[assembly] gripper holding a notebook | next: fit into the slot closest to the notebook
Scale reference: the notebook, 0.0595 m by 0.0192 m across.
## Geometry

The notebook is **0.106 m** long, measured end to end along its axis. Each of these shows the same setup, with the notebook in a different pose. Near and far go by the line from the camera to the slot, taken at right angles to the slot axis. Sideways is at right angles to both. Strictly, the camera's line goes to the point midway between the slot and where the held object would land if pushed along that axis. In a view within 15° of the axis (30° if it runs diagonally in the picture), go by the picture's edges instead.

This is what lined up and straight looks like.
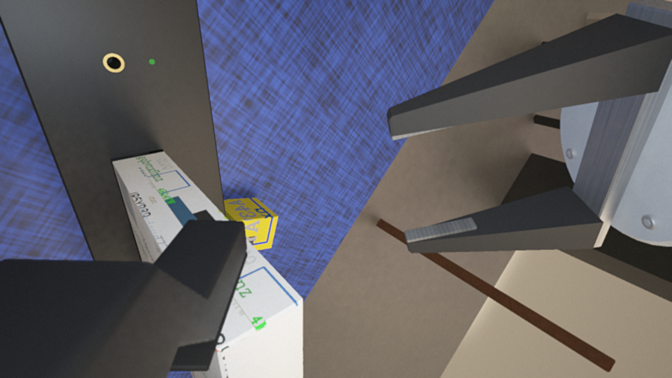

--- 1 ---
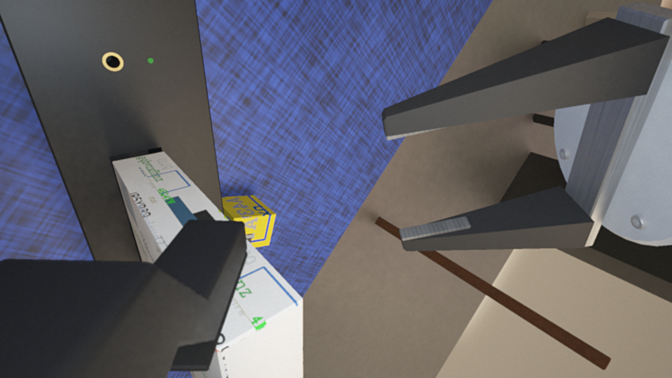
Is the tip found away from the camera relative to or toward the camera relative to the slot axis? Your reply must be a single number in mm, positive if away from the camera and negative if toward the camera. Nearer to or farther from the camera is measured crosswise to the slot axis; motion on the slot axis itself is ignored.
0
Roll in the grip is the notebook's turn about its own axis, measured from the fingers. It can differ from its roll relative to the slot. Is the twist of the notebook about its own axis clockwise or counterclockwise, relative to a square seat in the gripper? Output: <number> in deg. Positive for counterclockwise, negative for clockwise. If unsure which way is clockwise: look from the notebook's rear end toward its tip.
0
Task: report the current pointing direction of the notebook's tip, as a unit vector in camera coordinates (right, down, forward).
[-0.65, -0.37, 0.66]

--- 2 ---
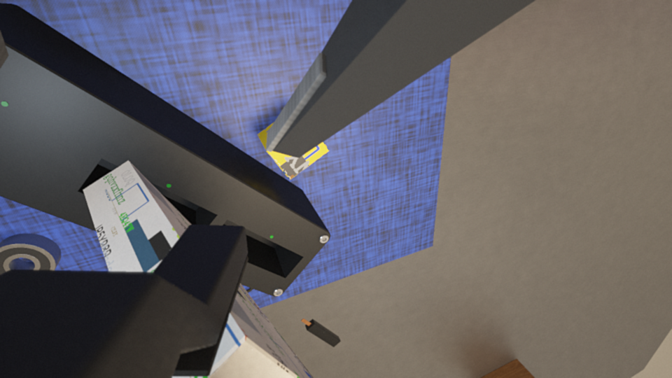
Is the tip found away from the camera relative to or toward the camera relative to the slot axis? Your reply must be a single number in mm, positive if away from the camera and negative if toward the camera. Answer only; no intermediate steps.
-2
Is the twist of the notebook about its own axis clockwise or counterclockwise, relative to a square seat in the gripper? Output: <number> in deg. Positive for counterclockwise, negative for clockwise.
25
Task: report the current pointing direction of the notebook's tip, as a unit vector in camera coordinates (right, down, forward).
[-0.65, -0.37, 0.66]

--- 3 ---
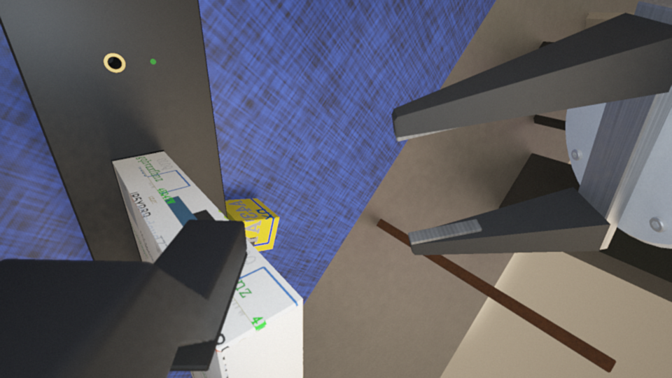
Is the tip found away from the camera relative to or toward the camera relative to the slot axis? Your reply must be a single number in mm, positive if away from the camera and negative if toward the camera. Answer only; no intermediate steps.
0
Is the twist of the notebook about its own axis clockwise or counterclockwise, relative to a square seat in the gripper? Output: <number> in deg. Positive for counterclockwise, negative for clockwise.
0
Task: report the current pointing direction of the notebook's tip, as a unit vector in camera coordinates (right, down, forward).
[-0.65, -0.37, 0.66]
